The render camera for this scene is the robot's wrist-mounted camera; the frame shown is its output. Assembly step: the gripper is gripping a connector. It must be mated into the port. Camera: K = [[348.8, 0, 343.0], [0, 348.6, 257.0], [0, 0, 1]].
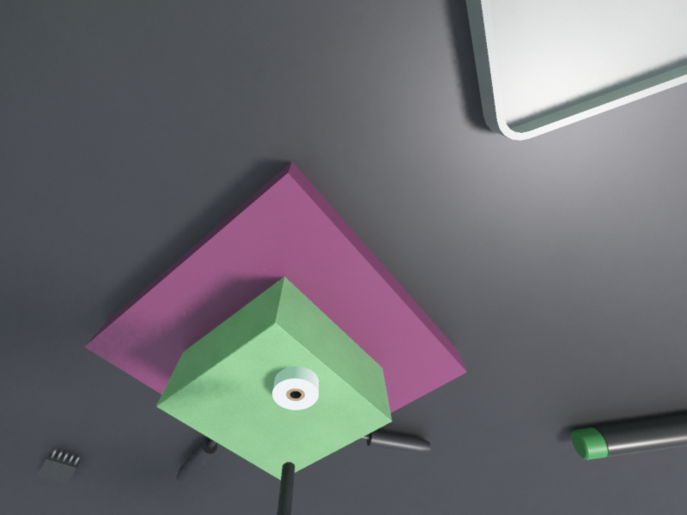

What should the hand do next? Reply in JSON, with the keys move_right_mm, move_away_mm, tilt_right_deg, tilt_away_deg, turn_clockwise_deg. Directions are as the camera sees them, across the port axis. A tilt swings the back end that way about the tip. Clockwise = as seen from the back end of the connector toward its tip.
{"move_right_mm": 0.0, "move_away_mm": -0.1, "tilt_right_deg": 0, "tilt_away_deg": 0, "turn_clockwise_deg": 0}
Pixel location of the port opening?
[295, 394]
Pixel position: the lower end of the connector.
[288, 464]
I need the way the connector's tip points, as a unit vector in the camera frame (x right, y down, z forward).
[-0.04, -0.49, 0.87]
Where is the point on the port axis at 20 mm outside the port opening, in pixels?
[290, 445]
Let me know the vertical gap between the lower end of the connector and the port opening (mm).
25.9 mm
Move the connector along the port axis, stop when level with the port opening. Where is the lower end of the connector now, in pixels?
[295, 394]
